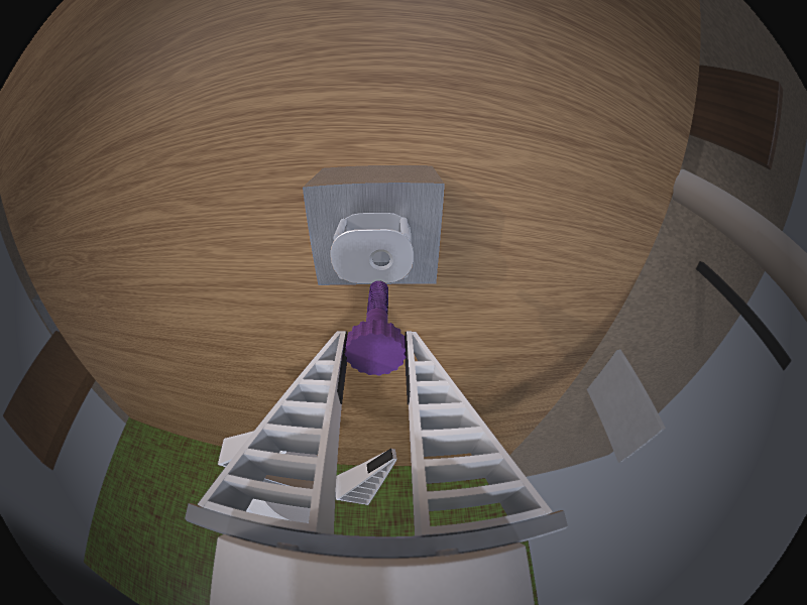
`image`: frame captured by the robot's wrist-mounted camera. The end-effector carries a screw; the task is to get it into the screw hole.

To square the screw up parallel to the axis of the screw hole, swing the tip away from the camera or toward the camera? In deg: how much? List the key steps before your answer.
If it were straight, the screw would be seen about 36° from end-on
It's seen about 33° from end-on
Its back end leans 36 - 33 = 3° toward the camera, so its tip points away from the camera
=> toward, 3°
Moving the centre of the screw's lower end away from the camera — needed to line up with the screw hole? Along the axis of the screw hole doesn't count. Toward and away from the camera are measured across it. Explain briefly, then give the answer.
Tip at [378, 288], screw hole at [381, 260]
Gap along the axis ≈ 34.8 mm
Pushed straight in, it lands at [380, 256]
Its miss has a component of 4.0 px toward the camera
Scale that way ≈ 1.38 px/mm
Offset = 4.0 / 1.38 = 2.9 mm
=> yes
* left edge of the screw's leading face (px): [369, 287]
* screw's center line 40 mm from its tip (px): [375, 340]
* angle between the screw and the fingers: 3°
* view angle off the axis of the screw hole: 30°
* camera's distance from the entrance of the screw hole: 18.0 cm
